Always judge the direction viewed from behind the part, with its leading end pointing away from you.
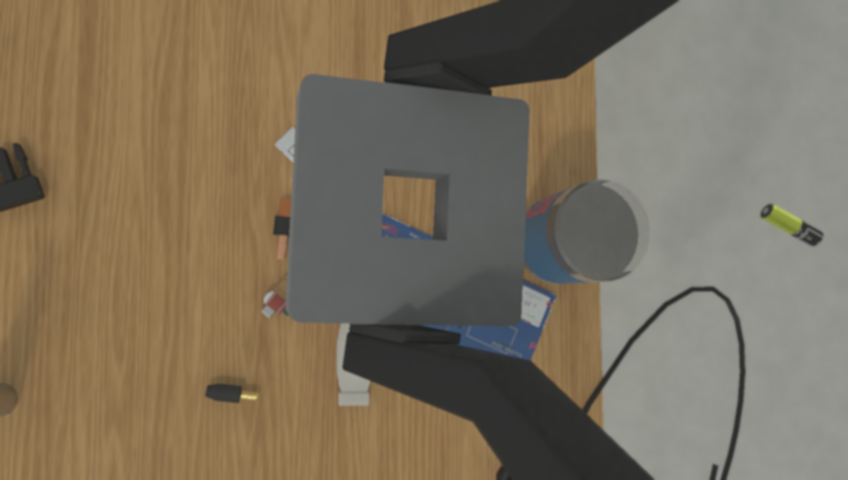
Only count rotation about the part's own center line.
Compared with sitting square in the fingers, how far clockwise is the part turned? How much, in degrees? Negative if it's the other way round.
-5.1
